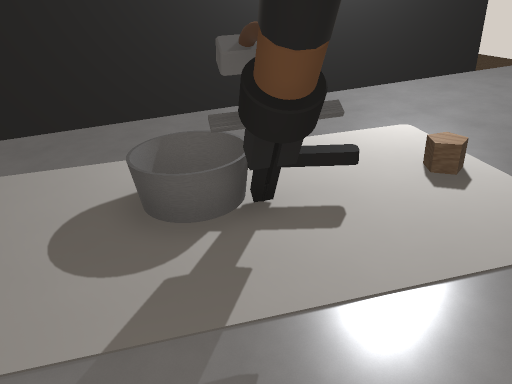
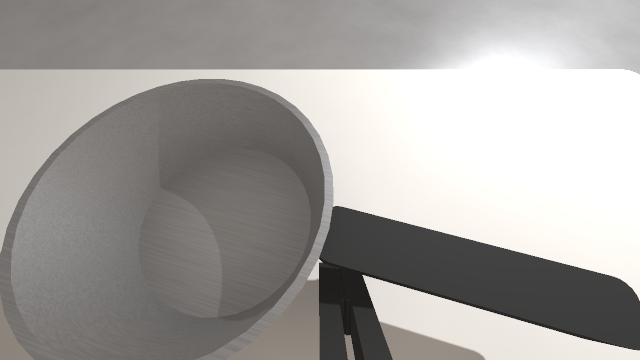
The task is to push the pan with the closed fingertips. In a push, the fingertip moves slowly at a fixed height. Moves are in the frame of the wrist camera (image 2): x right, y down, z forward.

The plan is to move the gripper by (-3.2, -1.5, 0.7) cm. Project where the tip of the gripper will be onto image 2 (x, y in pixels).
(280, 242)

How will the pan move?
It slides along with almost no turn.
